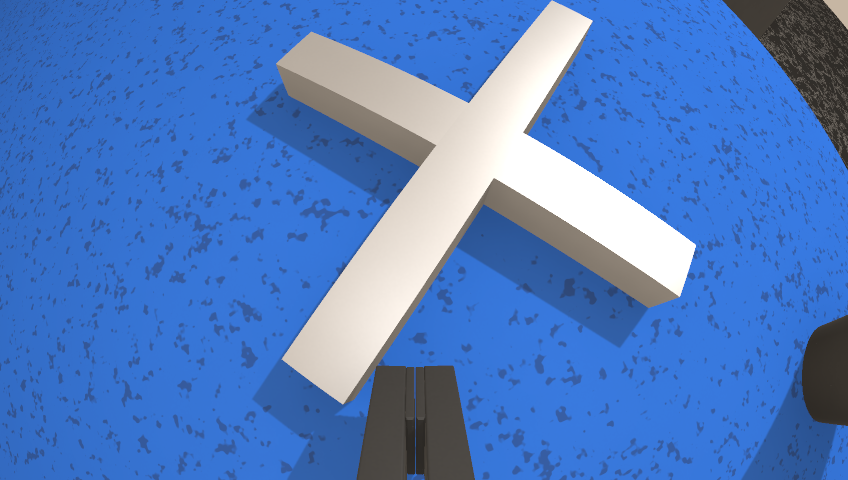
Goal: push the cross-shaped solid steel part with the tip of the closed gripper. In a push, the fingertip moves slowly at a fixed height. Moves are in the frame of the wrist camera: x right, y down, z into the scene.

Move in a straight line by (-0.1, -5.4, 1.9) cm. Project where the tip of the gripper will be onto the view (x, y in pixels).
(413, 189)

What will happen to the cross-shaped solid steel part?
It slides, and turns clockwise by about 20° (seen from above).
